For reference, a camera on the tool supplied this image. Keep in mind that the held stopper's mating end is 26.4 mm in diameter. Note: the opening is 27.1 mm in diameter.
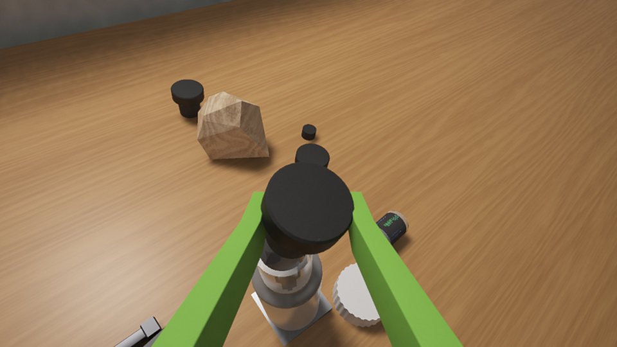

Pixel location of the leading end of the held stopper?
[290, 234]
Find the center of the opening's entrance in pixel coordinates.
[282, 246]
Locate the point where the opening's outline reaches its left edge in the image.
[258, 250]
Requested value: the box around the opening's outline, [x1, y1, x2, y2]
[258, 224, 307, 271]
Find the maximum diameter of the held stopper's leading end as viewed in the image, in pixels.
51
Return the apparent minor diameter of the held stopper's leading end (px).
46
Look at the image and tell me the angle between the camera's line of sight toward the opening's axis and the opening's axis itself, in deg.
21.3
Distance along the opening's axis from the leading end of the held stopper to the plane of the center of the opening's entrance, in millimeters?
28 mm
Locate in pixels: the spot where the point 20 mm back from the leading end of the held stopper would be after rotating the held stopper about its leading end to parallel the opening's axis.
[288, 215]
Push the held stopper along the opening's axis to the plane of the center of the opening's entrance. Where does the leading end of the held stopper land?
[292, 254]
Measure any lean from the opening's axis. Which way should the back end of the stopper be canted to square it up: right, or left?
It should be canted left.
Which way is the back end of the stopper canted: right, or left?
It's canted right.
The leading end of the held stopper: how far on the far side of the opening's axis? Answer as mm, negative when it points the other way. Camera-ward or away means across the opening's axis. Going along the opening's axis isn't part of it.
-5
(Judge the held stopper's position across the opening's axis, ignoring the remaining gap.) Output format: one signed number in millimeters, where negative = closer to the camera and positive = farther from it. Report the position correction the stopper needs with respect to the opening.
5
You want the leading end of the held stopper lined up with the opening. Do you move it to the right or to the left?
left
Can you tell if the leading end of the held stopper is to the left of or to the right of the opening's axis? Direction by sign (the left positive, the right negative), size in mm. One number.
-5
